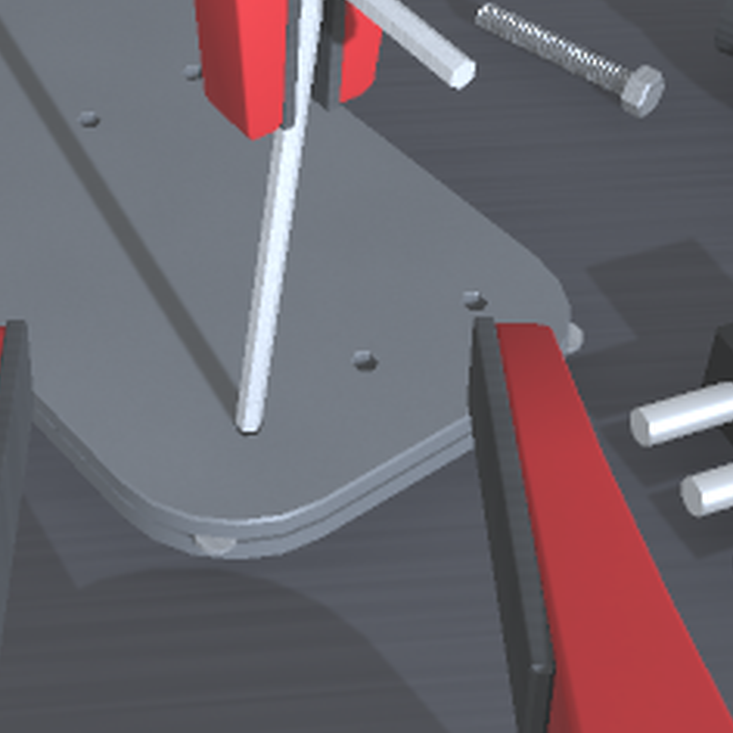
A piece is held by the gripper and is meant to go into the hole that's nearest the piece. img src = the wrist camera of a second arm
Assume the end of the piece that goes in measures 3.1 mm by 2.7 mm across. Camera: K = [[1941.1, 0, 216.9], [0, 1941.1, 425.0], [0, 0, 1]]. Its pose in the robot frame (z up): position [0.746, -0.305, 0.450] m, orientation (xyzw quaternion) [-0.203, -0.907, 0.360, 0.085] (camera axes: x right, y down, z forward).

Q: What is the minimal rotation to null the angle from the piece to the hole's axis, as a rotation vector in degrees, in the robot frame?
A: [1, 5, 0]

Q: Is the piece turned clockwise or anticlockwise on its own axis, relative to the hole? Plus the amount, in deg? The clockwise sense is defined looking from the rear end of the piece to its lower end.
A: Can't tell exactly from this view: probably between 20.0° clockwise and 19.0° anticlockwise. I'd look again from closer, or from another side.

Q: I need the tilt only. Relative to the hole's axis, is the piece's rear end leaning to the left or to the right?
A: Right

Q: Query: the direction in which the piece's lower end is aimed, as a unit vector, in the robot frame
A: [0.09, -0.01, -1.00]

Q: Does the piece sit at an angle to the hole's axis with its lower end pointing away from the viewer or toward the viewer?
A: Toward

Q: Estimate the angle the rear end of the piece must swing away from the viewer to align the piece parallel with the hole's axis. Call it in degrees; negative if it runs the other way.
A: -1.7

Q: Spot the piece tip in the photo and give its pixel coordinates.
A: (248, 424)

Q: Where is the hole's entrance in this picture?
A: (248, 425)

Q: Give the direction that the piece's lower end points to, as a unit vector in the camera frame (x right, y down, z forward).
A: [-0.09, 0.70, 0.70]

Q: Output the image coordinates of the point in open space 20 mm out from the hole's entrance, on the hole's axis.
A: (251, 304)

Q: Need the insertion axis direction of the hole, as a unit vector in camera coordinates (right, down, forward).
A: [-0.01, 0.69, 0.73]

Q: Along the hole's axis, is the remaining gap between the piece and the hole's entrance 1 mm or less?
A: Yes

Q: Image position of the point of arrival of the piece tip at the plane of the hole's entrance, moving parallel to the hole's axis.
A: (248, 425)

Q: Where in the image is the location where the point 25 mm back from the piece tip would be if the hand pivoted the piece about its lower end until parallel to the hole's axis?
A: (252, 270)
